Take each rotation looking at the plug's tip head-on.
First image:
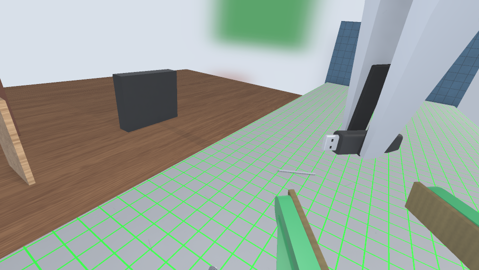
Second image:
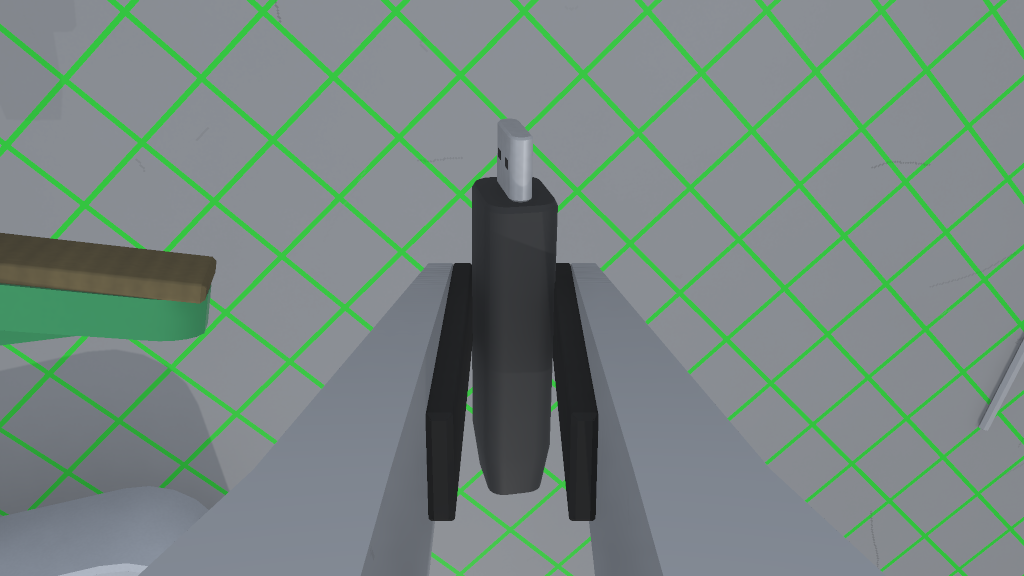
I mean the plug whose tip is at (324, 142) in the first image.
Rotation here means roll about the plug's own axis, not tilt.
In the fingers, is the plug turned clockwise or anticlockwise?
Anticlockwise
